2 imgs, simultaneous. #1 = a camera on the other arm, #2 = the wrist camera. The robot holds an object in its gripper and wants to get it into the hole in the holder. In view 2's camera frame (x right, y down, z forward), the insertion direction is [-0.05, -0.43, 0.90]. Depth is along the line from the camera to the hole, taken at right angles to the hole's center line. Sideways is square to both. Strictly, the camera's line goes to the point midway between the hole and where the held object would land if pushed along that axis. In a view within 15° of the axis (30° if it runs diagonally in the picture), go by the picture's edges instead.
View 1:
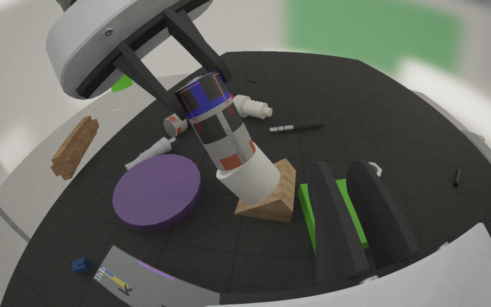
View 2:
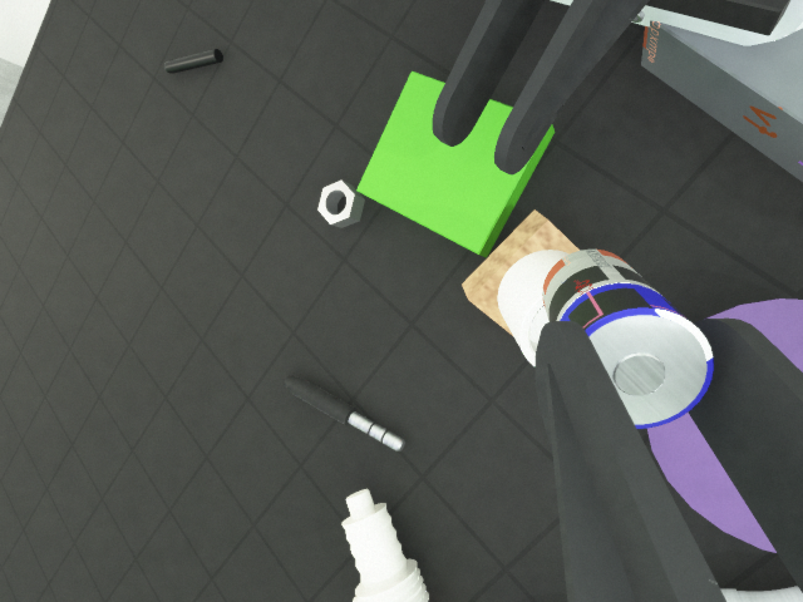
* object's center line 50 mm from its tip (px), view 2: [637, 372]
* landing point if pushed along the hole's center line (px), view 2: [580, 284]
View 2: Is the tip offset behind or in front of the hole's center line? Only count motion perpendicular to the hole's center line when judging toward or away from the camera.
in front
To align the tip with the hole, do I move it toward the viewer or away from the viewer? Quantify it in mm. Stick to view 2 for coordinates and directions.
away, 12 mm
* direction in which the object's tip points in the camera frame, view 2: [0.20, -0.33, 0.92]
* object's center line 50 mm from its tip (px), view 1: [195, 81]
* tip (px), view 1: [236, 157]
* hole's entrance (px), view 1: [234, 159]
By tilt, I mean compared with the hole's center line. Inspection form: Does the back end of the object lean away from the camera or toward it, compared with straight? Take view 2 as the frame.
The back end leans 14° toward the camera.
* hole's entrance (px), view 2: [573, 331]
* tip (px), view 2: [587, 291]
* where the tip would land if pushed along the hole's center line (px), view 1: [242, 163]
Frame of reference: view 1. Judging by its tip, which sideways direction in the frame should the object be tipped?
Right
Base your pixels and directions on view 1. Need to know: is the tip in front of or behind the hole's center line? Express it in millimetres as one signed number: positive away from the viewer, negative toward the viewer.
-16
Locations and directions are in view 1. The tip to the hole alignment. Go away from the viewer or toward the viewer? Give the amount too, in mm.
away, 16 mm
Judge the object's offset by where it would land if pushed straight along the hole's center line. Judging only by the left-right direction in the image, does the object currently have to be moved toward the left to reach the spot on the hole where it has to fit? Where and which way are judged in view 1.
Yes
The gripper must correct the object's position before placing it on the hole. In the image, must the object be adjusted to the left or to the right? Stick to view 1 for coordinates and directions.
To the left
